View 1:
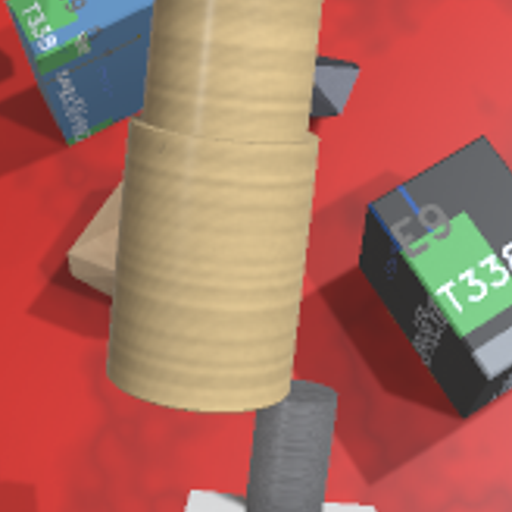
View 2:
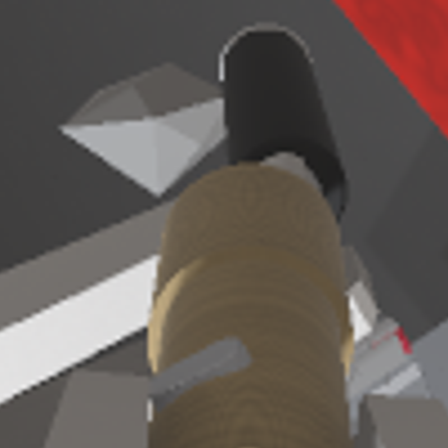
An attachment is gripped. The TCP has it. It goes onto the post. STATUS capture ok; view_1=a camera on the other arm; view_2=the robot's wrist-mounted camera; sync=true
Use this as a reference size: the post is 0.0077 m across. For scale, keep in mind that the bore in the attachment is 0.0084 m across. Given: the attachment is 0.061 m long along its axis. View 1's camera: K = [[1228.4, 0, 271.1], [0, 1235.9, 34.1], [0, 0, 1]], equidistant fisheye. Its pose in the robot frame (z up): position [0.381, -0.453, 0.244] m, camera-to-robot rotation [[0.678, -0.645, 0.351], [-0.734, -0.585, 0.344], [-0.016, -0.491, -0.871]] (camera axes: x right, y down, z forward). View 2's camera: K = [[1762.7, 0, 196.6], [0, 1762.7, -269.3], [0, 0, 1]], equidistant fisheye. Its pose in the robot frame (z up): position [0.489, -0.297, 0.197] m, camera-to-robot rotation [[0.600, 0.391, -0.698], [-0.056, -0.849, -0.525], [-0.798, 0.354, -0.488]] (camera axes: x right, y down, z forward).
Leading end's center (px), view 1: [197, 381]
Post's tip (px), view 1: [298, 391]
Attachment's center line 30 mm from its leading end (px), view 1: [230, 67]
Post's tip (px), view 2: [312, 317]
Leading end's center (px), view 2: [251, 247]
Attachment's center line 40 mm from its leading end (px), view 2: [249, 418]
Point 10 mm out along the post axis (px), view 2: [319, 354]
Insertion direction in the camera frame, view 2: [0.00, -0.03, 1.00]
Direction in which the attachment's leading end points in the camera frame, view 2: [0.03, -0.05, 1.00]
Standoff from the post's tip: 0.5 mm
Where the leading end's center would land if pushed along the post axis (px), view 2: [250, 245]
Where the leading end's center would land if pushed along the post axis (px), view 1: [197, 385]
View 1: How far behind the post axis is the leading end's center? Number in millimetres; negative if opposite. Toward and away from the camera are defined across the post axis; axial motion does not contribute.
-2.1
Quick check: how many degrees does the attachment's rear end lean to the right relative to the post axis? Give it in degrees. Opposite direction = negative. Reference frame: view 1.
0
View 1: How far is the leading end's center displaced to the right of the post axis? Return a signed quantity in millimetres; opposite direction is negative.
-9.7
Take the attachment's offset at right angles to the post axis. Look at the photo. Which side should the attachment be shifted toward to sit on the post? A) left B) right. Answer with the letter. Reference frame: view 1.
B
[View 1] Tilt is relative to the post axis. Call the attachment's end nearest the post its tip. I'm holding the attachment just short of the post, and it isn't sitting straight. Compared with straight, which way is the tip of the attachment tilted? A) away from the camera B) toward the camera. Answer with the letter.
A
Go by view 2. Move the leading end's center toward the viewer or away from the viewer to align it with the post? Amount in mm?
Away, 8.6 mm
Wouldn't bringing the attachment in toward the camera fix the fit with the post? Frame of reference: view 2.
No
